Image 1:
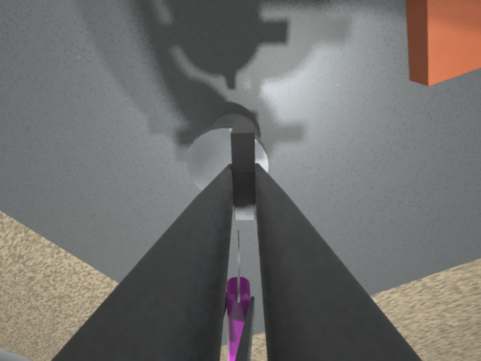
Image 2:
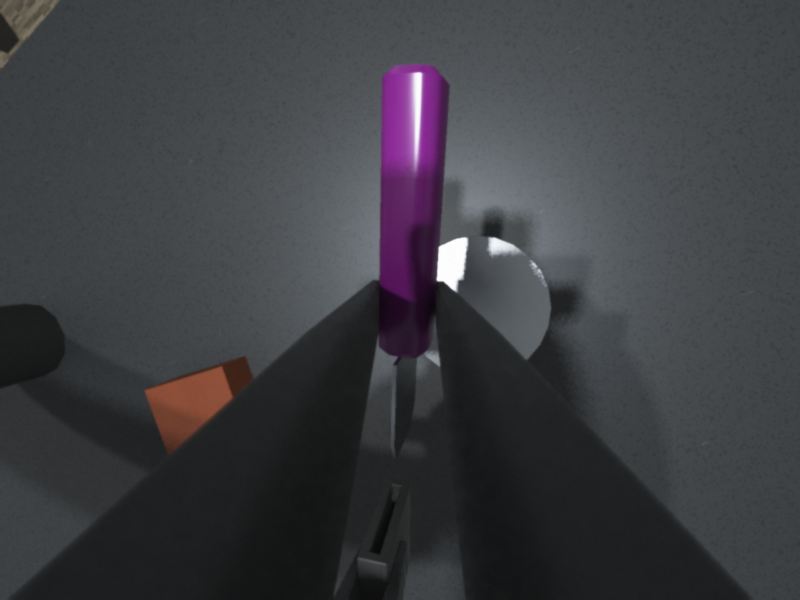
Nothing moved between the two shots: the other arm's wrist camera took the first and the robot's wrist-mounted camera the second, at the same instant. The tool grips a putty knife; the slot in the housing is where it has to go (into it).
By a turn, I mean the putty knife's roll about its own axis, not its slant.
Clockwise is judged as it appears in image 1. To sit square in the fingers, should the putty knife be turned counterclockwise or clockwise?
clockwise
